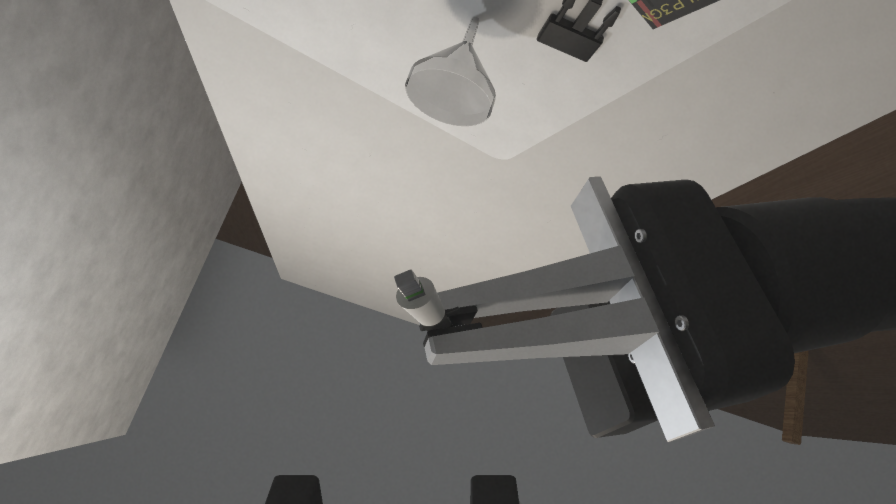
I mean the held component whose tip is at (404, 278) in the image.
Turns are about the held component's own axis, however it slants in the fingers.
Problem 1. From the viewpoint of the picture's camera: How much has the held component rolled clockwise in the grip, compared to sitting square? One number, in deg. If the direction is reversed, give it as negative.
-6

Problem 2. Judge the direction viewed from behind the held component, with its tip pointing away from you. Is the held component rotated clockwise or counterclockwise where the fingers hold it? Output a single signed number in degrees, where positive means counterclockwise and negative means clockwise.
-6

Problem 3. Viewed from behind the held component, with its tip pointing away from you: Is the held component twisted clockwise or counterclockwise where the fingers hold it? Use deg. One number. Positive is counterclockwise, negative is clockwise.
-6
